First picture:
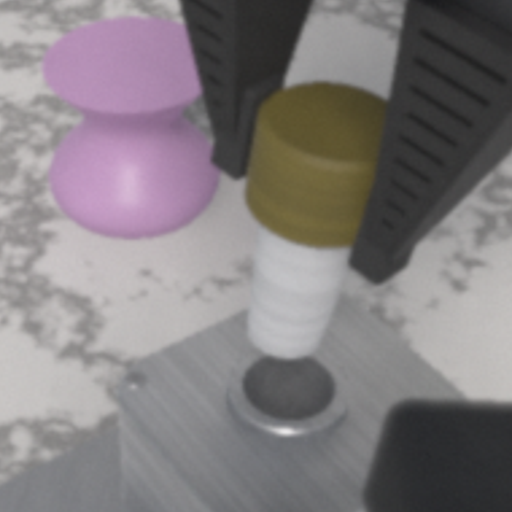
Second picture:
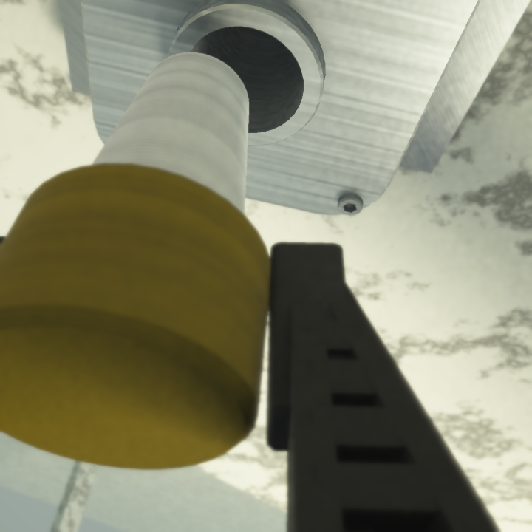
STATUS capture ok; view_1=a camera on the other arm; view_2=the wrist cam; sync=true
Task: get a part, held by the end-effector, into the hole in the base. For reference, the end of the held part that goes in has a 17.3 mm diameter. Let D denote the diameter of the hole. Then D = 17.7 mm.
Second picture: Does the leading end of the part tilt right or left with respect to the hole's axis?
Left
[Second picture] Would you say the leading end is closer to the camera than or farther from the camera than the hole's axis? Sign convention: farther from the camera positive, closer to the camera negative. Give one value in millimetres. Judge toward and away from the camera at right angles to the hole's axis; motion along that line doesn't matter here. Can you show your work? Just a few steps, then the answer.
The second picture: leading end at (197, 102), hole at (244, 84)
The first picture: leading end at (284, 331), hole at (288, 385)
Let g be the gap along the axis, d the offset away from the second picture's camera, and s the offset to the right in the second picture
s ≈ -5.4 mm
In the second picture it looks 4.1 mm out along the axis: 0.57 g + 0.82 d + 0.05 s = 4.1
In the first picture it looks 9.9 mm out along the axis: 0.69 g - 0.41 d - 0.6 s = 9.9
Solving: g = 9.1 mm, d = -1.0 mm
=> -1.0
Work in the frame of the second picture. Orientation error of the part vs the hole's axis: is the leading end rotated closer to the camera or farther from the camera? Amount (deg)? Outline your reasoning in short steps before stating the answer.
If it were straight, the part would be seen about 38° from end-on
It's seen about 33° from end-on
Its back end leans 38 - 33 = 5° closer to the camera, so its leading end points farther from the camera
=> Farther, 5 deg
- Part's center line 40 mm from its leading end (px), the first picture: (329, 148)
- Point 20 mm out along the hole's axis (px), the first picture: (298, 308)
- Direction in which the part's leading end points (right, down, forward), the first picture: [-0.06, 0.65, 0.76]
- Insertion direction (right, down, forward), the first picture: [0.04, 0.64, 0.77]
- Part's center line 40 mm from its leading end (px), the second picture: (119, 354)
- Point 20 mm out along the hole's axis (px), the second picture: (218, 176)
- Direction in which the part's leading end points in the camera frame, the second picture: [0.08, -0.73, 0.67]
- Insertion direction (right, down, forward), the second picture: [0.14, -0.78, 0.61]
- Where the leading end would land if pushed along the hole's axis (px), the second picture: (210, 65)
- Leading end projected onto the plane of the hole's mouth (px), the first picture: (280, 365)
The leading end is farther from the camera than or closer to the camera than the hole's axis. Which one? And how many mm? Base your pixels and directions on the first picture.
Farther, 5.1 mm
